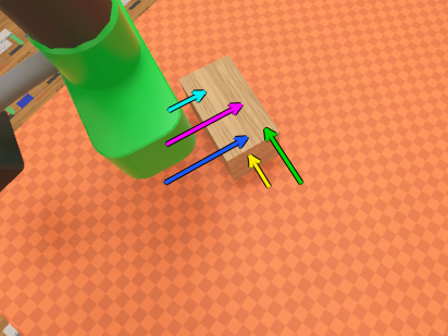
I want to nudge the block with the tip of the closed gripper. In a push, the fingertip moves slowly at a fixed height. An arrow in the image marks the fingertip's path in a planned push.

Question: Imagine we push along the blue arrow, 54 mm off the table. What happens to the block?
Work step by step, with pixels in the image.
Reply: The push goes from (166, 182) to (245, 138).
In the image, it goes mostly right.
The center of mass is at (231, 119). Projected to the push's height, it's at (228, 108).
The push's line passes below the center of mass.
Pushing right, below the center of mass, turns it counterclockwise.
Answer: It slides, and turns counterclockwise by about 30° (seen from above).
